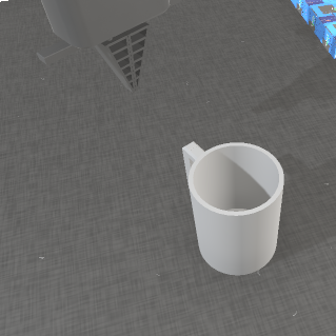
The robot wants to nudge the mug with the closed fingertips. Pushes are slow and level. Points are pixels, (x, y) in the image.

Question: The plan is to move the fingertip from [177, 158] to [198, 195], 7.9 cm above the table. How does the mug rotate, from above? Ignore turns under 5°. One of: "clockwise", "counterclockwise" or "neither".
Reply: counterclockwise
